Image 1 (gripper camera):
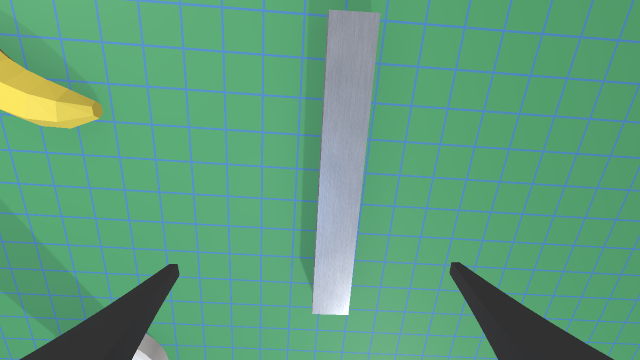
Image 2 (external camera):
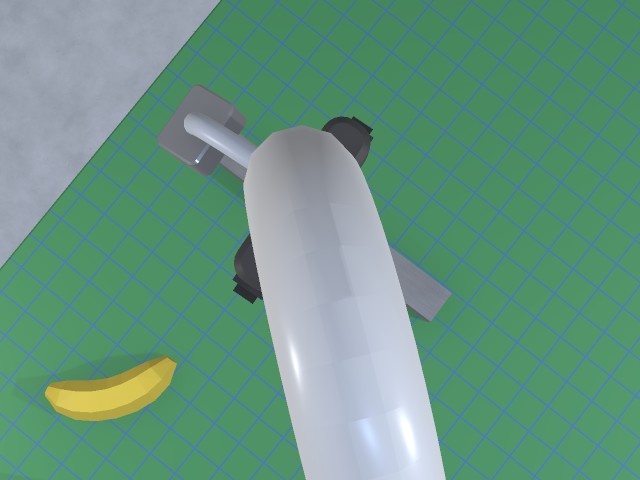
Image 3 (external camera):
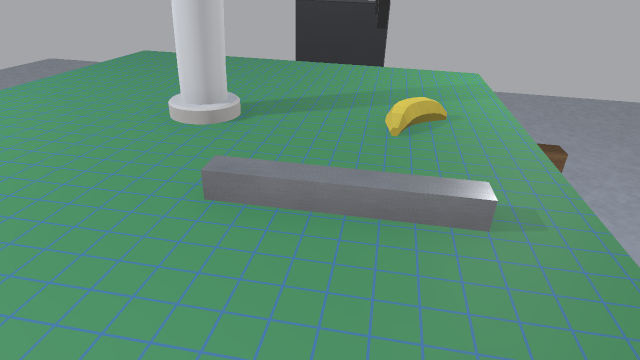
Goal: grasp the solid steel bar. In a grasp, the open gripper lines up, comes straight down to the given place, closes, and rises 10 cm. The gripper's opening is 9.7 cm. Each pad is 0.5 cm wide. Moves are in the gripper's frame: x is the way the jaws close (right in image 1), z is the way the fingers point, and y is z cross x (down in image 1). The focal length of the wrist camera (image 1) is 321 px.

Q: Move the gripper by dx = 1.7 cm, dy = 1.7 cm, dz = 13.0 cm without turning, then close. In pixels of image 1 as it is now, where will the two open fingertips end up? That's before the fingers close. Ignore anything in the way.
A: (273, 182) and (401, 182)

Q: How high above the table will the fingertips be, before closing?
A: 1.0 cm

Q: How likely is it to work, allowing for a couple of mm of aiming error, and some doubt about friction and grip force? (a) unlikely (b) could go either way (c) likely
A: c

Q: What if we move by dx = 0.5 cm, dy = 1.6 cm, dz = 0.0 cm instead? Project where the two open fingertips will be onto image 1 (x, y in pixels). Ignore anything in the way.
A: (199, 305) and (458, 303)

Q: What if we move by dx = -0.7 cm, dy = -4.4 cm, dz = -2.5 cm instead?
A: (76, 176) and (487, 176)

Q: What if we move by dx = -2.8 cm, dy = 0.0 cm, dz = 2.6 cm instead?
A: (137, 231) and (363, 230)

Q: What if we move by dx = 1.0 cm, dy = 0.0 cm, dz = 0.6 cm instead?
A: (213, 258) and (470, 256)
